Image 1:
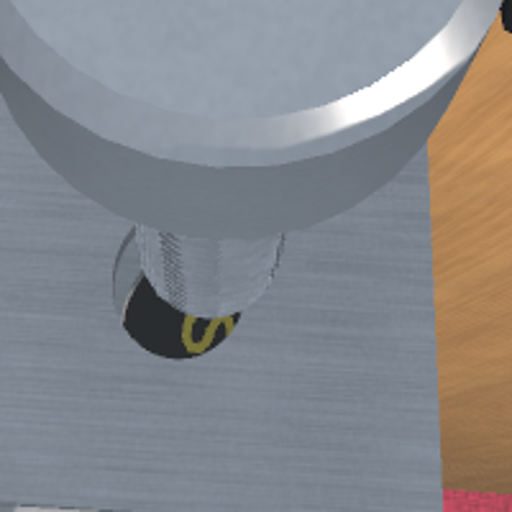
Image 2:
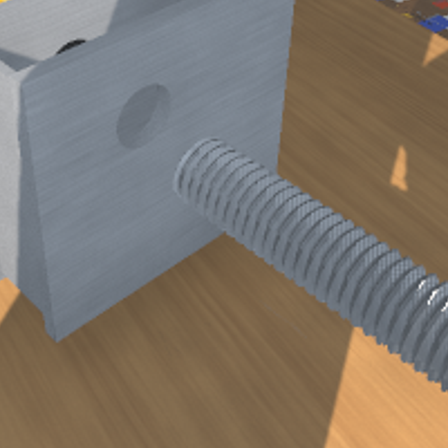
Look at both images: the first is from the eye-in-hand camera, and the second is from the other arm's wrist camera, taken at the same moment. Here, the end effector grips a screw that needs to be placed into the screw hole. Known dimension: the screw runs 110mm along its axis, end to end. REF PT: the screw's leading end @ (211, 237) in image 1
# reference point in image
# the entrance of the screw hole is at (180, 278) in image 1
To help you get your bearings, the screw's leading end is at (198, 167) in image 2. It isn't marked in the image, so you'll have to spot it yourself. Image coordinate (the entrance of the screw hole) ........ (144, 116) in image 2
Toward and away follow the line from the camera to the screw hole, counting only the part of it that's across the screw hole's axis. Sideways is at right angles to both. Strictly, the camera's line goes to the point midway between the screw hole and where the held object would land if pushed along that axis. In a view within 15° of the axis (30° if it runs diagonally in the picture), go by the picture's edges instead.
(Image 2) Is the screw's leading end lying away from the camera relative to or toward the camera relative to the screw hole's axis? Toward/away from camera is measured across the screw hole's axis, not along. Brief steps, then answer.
Leading end at (198, 167), screw hole at (144, 116)
Gap along the axis ≈ 27.1 mm
Pushed straight in, it lands at (133, 123)
Its miss has a component of 5.6 px toward the camera
Scale that way ≈ 2.16 px/mm
Offset = 5.6 / 2.16 = 2.6 mm
Final answer: toward
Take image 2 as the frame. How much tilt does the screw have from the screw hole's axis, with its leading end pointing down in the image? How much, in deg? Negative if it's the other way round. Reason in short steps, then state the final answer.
Leading end at (198, 167)
50 mm back along its center line: (350, 270)
If it were straight, that would be at (350, 270)
The difference has a component of 0.0 px down in the image
At about 4.38 px/mm, that's 0.0 / 4.38 = 0.0 mm
Its rear end leans asin(0.0 / 50) = 0° that way
Final answer: 0
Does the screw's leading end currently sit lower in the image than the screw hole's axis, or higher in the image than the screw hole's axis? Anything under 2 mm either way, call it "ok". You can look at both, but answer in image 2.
lower
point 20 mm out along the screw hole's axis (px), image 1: (180, 249)
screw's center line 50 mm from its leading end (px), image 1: (218, 124)
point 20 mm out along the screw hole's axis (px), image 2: (191, 148)
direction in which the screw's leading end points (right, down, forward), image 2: [-0.64, -0.45, 0.62]
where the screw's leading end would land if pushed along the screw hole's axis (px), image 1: (208, 278)
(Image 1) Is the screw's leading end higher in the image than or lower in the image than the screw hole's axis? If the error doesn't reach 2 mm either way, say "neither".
neither
